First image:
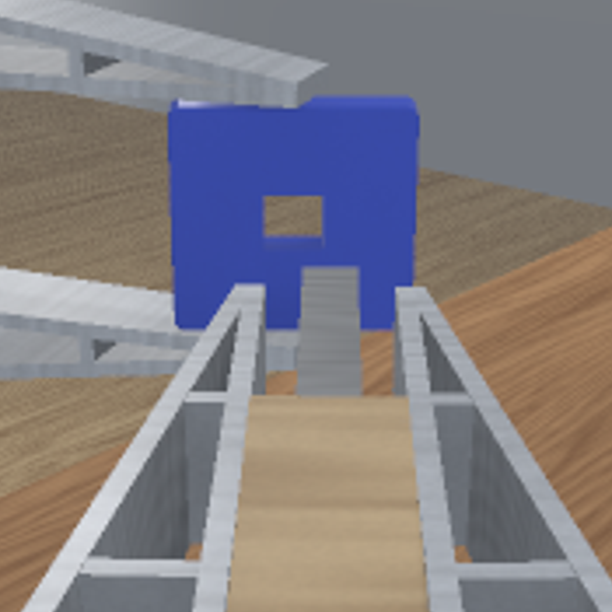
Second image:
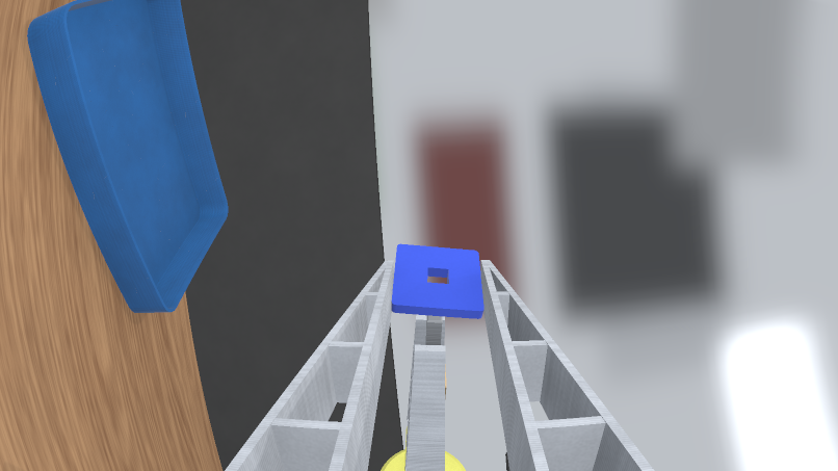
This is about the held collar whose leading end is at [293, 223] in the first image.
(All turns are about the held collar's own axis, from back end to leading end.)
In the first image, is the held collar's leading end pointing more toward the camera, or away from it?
toward
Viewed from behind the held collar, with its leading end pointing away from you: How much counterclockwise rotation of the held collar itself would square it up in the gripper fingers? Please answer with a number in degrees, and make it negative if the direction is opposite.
0
